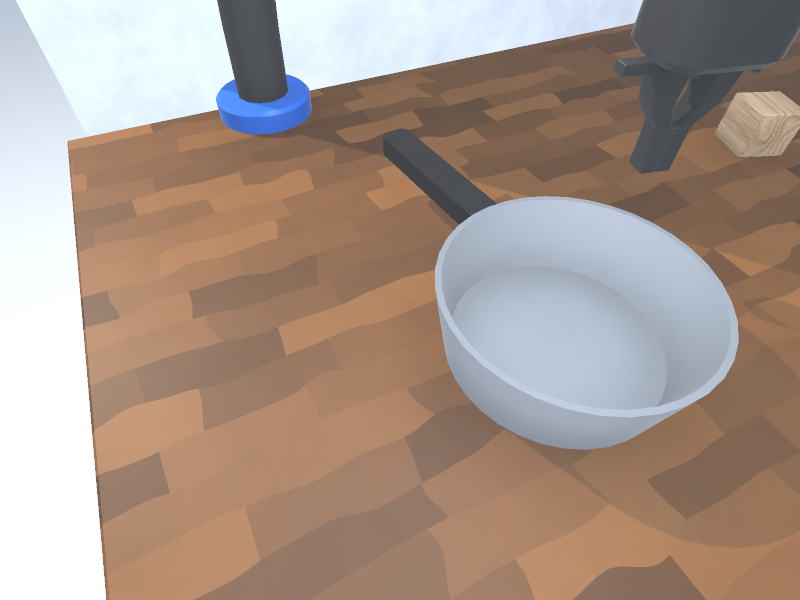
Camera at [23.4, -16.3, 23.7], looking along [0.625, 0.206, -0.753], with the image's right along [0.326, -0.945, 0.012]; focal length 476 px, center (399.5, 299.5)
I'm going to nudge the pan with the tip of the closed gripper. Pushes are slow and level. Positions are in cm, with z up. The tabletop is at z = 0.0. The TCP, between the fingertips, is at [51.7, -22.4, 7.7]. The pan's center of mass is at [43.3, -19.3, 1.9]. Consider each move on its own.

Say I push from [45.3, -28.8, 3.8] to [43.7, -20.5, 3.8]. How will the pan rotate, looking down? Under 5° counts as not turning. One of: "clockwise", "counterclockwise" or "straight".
straight

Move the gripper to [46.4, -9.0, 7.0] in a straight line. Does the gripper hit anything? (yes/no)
no

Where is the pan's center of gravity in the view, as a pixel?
[553, 316]

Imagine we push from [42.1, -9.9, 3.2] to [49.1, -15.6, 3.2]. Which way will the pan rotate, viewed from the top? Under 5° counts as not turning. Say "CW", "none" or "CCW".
CW

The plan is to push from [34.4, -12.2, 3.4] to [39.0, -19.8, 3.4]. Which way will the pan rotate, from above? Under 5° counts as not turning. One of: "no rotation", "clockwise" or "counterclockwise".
counterclockwise

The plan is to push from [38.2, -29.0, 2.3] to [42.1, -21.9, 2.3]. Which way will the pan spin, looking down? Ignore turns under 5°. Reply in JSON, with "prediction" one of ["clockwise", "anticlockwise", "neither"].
{"prediction": "neither"}

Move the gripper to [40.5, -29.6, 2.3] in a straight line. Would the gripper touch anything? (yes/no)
yes

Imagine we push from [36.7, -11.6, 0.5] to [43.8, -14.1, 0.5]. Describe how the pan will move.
It slides, and turns clockwise by about 25° (seen from above).

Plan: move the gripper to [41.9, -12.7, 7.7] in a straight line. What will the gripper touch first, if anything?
Nothing

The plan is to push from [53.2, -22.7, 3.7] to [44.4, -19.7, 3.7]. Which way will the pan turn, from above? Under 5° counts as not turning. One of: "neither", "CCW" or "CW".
neither
